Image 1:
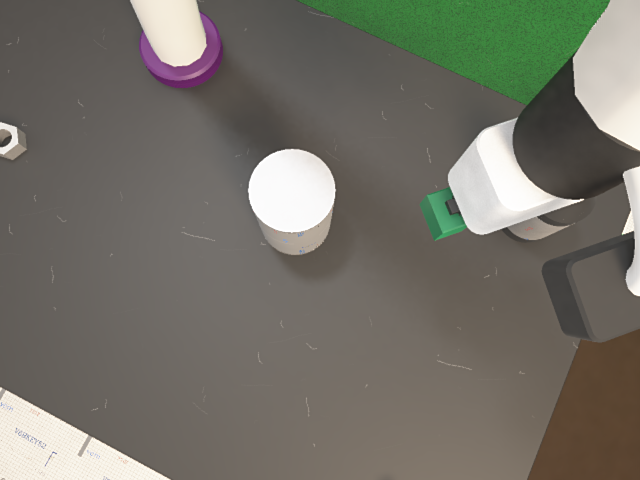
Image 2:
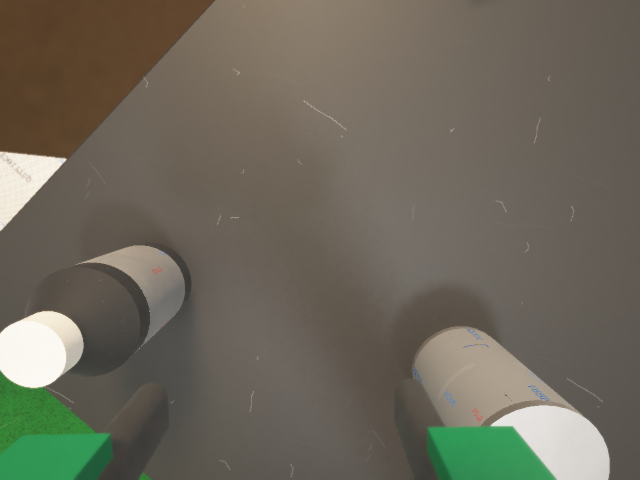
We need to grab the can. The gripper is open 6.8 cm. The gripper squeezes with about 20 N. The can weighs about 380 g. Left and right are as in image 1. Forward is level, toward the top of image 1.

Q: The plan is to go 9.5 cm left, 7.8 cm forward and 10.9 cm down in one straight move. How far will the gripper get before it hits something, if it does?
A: About 11.2 cm
